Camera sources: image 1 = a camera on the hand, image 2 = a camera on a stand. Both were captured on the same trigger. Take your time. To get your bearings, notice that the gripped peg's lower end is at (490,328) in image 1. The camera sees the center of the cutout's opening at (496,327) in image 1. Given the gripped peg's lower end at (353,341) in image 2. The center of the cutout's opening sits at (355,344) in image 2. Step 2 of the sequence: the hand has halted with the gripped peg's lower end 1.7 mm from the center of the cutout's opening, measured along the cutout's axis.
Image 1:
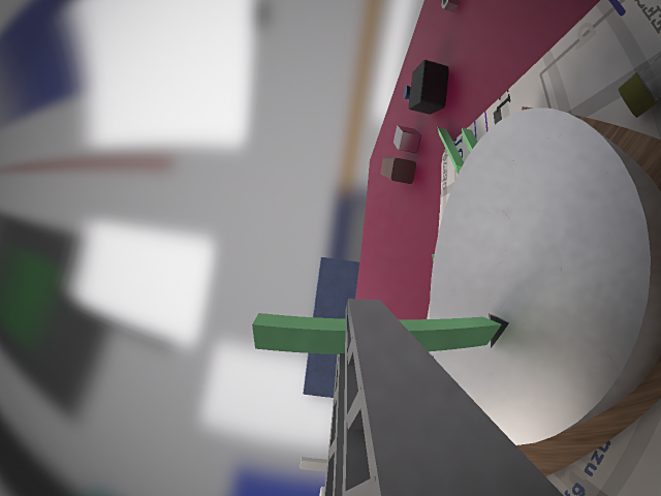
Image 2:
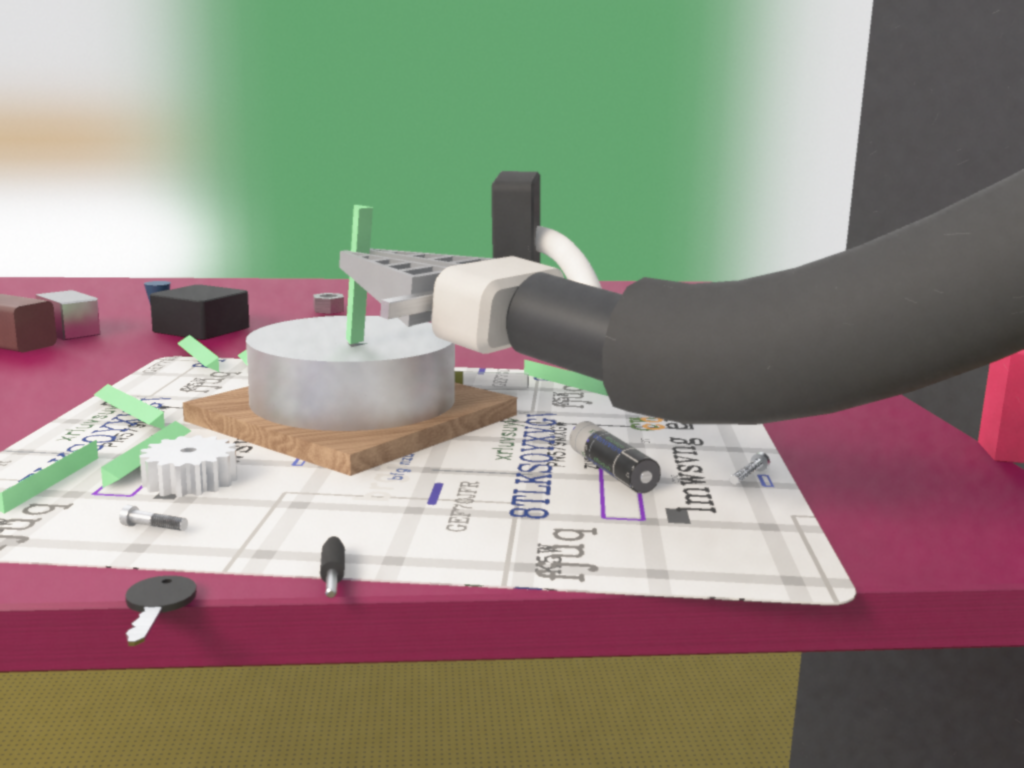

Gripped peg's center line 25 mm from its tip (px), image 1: (430,333)
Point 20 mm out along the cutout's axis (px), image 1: (448,327)
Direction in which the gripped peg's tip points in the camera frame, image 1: [0.99, 0.08, 0.11]
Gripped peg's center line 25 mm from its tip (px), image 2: (356,298)
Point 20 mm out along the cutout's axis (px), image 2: (354,309)
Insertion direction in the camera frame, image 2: [-0.02, 0.96, 0.27]
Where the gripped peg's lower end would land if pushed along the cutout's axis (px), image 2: (353,344)
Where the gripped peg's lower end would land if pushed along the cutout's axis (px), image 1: (493,328)
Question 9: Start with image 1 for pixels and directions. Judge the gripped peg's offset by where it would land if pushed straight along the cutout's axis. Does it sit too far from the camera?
Yes.
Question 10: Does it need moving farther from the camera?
No.
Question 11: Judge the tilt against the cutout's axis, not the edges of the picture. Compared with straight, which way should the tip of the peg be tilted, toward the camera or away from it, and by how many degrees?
Toward the camera, 4.5°
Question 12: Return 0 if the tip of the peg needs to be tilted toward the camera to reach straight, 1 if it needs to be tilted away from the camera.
0
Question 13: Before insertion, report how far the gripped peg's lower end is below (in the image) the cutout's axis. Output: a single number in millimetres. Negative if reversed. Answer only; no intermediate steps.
0.3
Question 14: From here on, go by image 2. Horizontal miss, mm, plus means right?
-1.3 mm
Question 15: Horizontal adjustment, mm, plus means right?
1.3 mm
